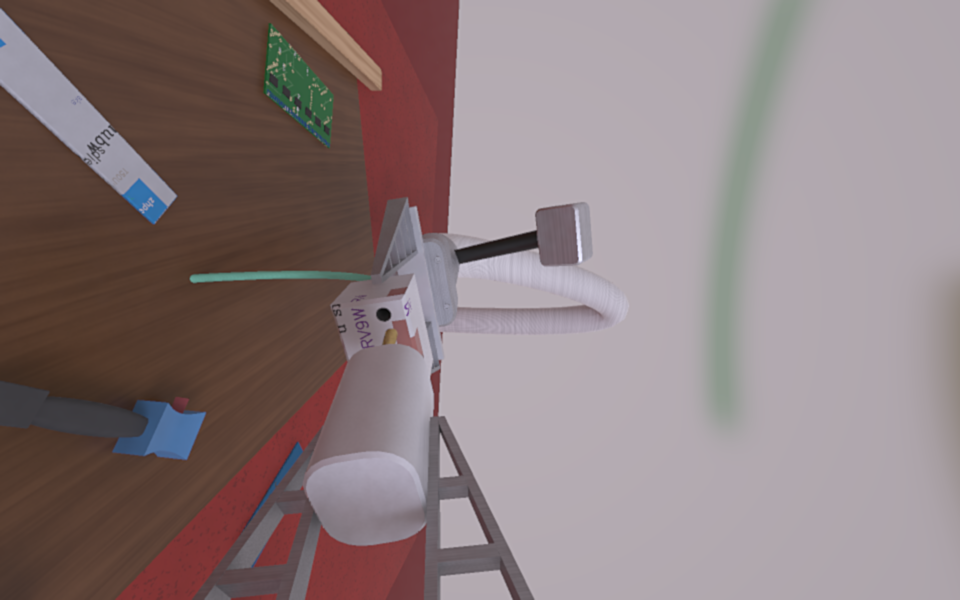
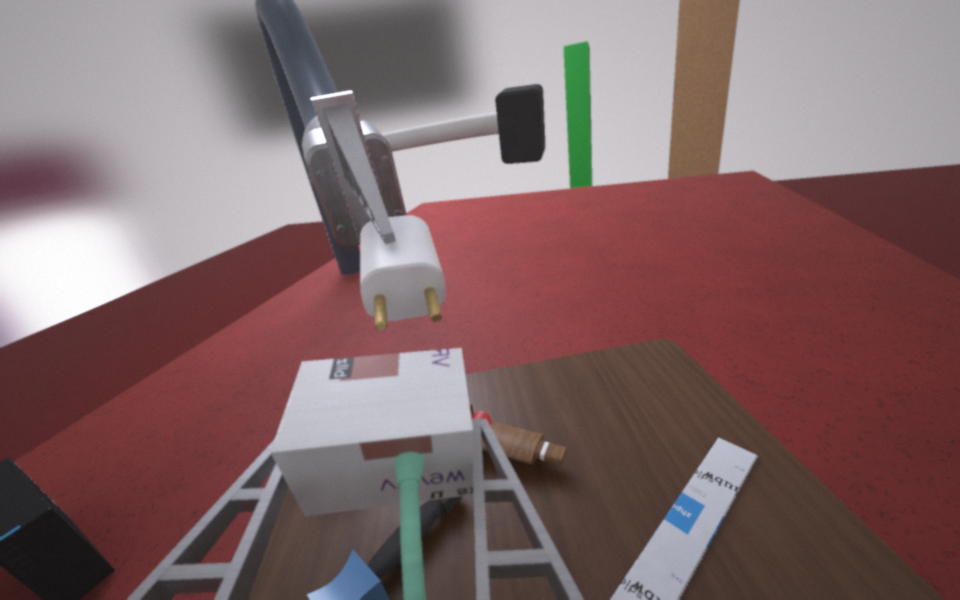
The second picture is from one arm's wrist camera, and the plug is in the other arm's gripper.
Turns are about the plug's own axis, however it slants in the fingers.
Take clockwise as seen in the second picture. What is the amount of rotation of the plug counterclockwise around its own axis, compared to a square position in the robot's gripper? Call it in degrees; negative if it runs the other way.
-6
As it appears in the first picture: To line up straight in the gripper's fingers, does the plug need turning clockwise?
yes
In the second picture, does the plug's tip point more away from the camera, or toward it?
toward
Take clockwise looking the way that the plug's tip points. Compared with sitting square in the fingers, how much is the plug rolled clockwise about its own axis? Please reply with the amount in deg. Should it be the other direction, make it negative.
-6
